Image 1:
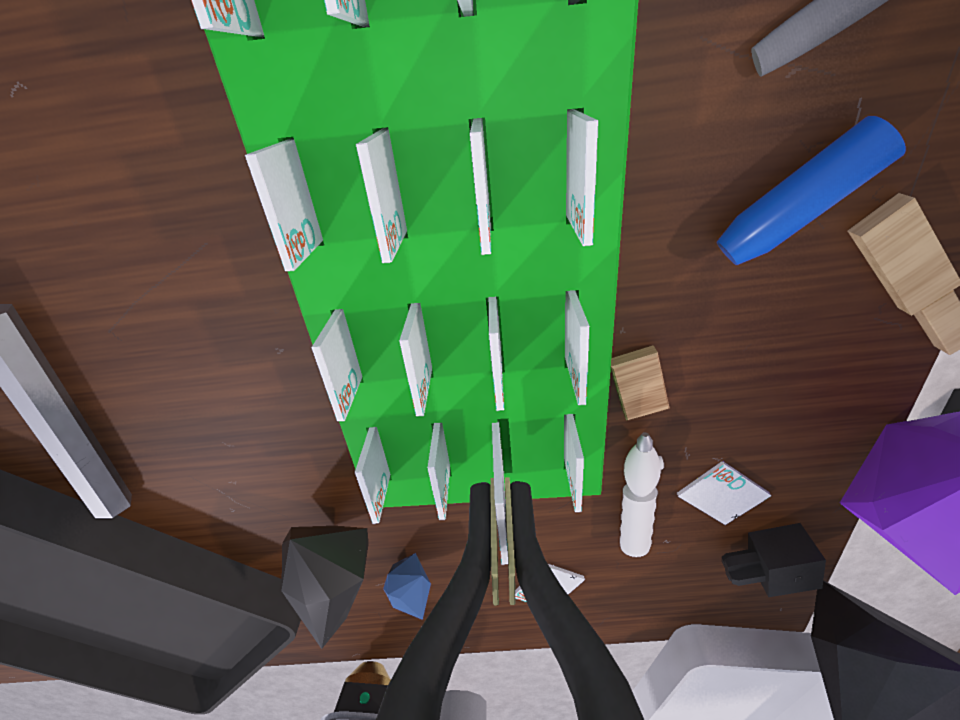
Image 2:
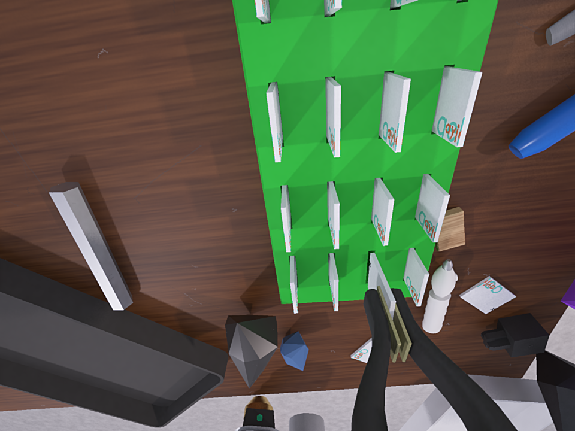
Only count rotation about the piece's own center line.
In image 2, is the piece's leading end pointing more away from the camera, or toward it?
away
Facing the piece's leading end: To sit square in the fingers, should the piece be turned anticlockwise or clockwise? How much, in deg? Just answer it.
3° anticlockwise
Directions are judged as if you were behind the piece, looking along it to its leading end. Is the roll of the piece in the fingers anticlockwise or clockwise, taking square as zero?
anticlockwise
